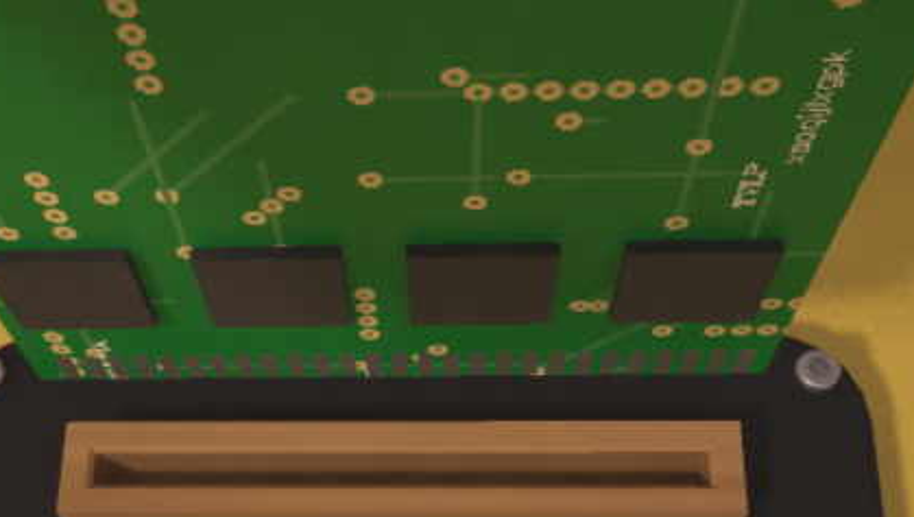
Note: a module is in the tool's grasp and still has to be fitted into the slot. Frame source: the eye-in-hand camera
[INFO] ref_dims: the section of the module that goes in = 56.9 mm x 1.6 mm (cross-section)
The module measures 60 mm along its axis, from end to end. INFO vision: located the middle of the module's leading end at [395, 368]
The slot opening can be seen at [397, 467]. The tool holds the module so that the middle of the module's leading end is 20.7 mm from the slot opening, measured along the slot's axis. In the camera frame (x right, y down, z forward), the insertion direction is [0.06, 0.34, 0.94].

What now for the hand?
It's lined up and straight, so push it straight in.

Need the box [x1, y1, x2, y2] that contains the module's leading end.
[51, 356, 752, 380]

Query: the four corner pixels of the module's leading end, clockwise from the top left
[53, 362], [750, 356], [752, 374], [51, 380]

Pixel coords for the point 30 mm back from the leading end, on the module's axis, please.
[371, 121]

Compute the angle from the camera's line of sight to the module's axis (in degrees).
27°

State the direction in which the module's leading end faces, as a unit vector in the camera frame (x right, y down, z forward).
[0.06, 0.34, 0.94]

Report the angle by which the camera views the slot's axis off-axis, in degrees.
23°

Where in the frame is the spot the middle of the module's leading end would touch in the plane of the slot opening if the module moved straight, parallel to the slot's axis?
[403, 469]
